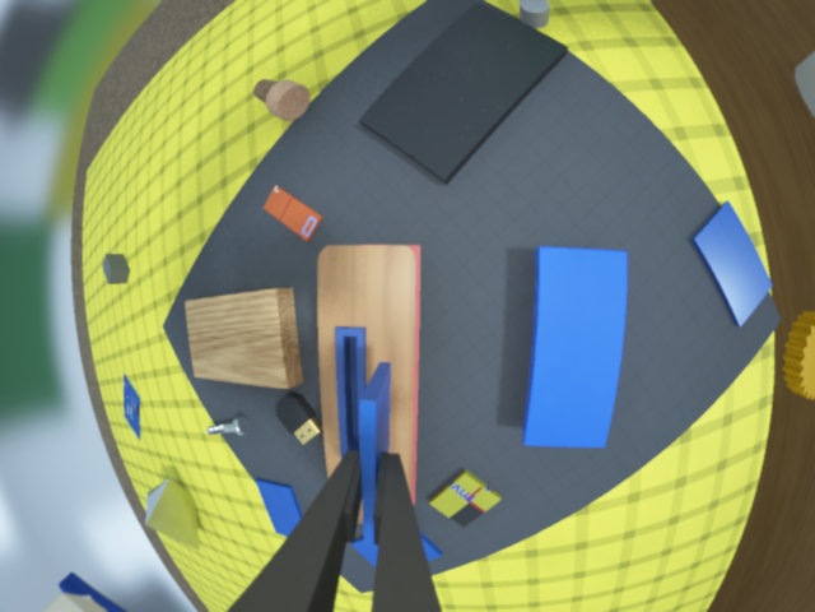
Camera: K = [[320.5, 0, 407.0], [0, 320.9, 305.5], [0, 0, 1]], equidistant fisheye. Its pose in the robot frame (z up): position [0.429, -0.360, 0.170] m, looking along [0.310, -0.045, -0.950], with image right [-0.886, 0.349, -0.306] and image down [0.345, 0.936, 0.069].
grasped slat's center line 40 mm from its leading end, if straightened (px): (374, 484)
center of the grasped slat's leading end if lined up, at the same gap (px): (341, 418)
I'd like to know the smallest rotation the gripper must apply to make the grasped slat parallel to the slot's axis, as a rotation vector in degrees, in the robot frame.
[0, -3, 0]
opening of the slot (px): (351, 399)
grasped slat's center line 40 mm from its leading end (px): (368, 487)
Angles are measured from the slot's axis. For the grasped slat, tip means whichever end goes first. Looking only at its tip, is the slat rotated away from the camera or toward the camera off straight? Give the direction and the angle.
Toward the camera, 2.3°
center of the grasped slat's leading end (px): (384, 430)
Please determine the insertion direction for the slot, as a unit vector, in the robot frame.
[0.27, -0.11, -0.96]
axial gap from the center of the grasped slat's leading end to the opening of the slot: 23.2 mm
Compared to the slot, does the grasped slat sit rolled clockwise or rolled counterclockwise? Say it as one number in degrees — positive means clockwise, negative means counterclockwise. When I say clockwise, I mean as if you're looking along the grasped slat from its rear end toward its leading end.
1.3
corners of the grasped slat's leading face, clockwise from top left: (379, 361), (391, 362), (388, 486), (378, 485)
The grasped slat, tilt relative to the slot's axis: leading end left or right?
right
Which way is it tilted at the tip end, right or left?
right
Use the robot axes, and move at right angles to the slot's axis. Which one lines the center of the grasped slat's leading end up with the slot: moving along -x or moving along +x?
+x
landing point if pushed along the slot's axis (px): (388, 409)
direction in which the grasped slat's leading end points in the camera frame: [0.06, -0.10, 0.99]
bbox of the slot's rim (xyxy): [343, 336, 359, 453]
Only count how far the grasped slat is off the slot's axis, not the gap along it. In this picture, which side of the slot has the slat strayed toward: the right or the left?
It has strayed toward the right.
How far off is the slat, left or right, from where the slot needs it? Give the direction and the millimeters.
18.9 mm right
